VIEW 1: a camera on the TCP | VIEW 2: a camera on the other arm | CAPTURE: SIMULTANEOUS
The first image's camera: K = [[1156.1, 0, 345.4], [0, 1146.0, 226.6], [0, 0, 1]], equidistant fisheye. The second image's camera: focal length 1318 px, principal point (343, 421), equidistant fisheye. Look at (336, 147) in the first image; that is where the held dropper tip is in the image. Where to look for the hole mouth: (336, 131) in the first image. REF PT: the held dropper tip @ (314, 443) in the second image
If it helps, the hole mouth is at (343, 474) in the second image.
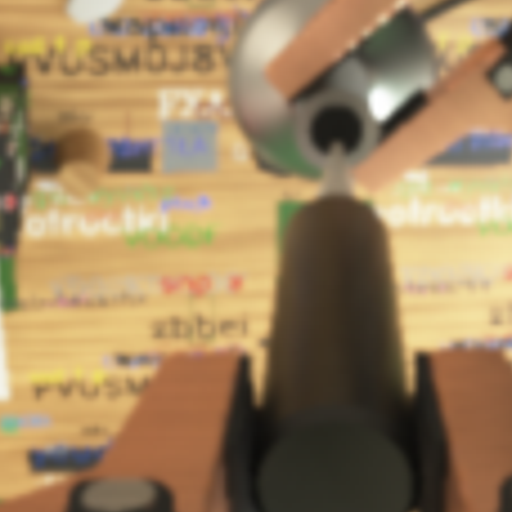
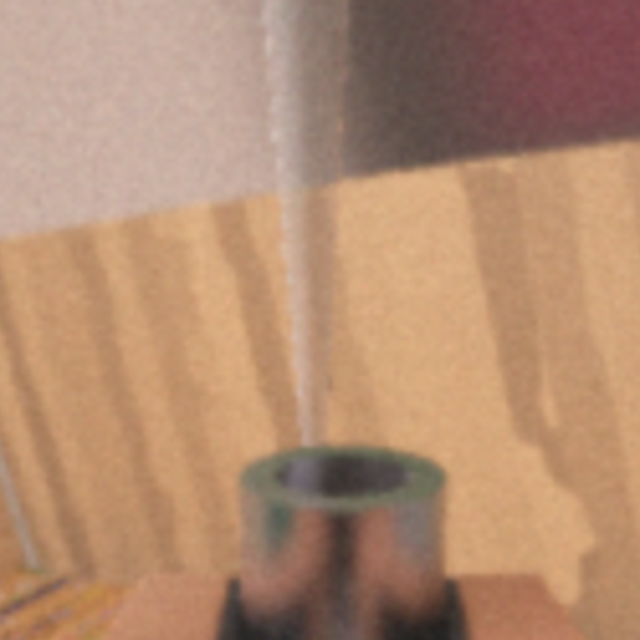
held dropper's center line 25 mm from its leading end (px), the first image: (336, 184)
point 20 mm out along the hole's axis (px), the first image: (337, 153)
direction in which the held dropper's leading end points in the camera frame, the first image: [-0.01, -0.30, 0.95]
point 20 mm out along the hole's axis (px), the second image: (343, 199)
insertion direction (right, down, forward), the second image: [0.00, 0.96, 0.28]
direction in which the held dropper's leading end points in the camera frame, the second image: [0.02, 0.97, 0.25]
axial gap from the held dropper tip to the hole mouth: 1.9 mm
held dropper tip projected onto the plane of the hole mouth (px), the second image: (314, 467)
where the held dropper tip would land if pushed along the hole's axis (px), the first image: (336, 145)
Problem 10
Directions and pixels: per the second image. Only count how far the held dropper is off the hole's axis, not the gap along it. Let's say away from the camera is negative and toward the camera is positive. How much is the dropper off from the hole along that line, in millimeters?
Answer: -1.8 mm
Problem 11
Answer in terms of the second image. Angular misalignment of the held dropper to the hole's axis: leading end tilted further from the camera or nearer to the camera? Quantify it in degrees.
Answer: nearer, 2°
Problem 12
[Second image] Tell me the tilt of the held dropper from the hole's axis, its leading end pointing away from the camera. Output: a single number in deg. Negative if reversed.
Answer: -2
